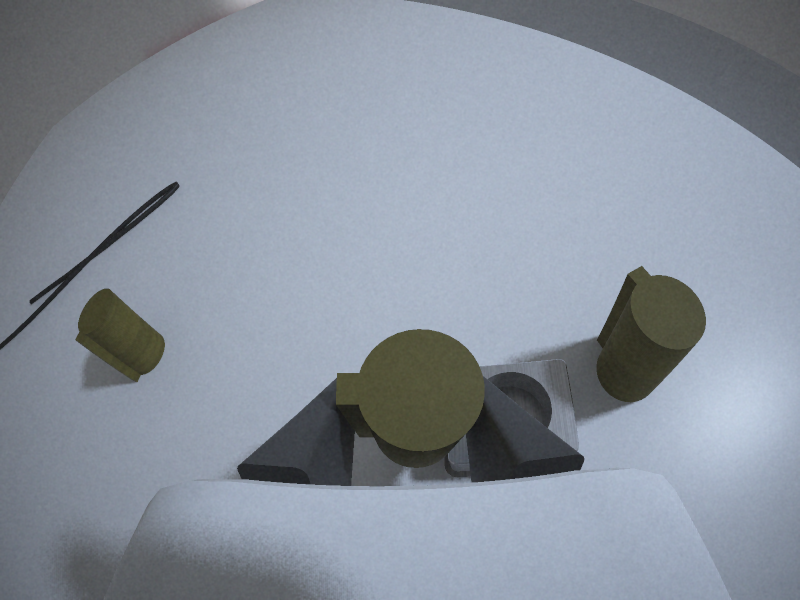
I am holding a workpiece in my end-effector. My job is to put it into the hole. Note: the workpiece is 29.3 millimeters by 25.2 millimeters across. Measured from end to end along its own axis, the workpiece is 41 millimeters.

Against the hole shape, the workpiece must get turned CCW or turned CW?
CW

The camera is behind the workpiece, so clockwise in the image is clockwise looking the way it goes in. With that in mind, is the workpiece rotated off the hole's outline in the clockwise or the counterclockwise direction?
It's rotated off in the counterclockwise direction.

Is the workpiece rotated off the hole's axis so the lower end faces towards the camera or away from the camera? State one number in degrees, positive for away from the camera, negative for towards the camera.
+6

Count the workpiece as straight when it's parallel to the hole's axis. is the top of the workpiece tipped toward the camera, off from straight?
yes

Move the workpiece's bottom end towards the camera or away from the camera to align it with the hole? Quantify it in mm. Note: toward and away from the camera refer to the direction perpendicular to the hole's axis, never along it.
3 mm away

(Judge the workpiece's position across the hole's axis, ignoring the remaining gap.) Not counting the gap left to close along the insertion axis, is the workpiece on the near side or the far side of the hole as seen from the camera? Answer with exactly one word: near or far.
near

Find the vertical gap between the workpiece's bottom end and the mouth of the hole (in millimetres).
5

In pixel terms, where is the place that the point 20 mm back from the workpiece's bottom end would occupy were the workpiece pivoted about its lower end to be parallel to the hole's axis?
[404, 404]

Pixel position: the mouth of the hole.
[511, 409]

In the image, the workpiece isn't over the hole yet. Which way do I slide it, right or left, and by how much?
Right, 29 mm

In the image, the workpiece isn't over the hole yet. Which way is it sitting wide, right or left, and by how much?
Left, 29 mm

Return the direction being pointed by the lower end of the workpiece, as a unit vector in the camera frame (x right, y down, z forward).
[0.01, 0.49, 0.87]

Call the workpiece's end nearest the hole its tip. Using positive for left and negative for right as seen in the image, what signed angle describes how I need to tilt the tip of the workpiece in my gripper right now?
-9°

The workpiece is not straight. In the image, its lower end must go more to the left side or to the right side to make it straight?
right
